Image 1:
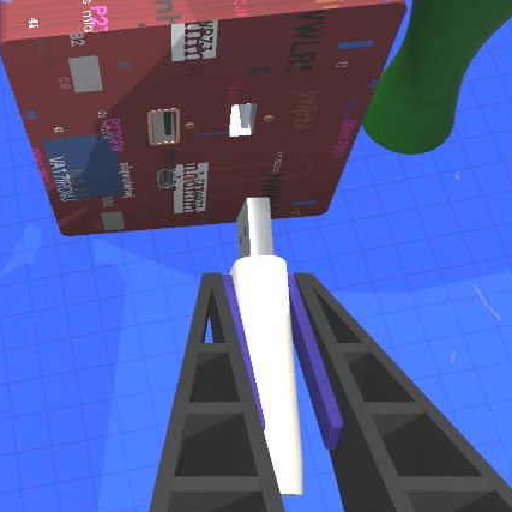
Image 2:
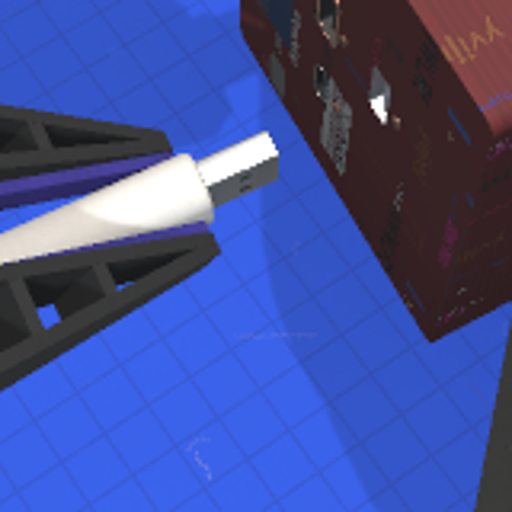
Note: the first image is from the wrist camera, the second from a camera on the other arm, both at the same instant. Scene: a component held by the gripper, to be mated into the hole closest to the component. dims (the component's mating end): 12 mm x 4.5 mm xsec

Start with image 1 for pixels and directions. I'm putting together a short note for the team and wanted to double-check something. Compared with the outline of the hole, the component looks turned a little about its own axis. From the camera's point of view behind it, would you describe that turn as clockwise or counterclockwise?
Clockwise

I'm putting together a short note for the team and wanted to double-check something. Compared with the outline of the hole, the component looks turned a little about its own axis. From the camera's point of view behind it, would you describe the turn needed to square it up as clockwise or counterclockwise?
Counterclockwise

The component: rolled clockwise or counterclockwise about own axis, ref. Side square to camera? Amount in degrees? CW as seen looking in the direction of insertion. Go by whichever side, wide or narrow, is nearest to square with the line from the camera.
11° clockwise

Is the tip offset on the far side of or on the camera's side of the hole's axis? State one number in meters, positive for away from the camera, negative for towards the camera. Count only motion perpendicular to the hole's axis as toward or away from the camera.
0.0030

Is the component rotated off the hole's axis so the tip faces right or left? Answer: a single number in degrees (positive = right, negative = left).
4
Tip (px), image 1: (252, 208)
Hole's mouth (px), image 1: (242, 120)
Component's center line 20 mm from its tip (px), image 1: (259, 306)
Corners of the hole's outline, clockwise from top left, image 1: (232, 105), (257, 103), (252, 134), (228, 136)
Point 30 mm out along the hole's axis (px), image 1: (262, 257)
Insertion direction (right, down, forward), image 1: [-0.05, -0.91, 0.41]
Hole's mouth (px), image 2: (379, 95)
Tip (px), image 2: (273, 154)
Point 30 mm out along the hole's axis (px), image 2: (204, 180)
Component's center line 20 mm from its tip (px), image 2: (152, 209)
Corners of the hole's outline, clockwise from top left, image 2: (374, 63), (391, 89), (384, 125), (368, 100)
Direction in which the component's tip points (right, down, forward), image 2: [0.90, -0.39, 0.17]
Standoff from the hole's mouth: 0.0184 m
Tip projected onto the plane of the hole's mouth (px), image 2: (377, 103)
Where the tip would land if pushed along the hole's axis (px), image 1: (241, 127)
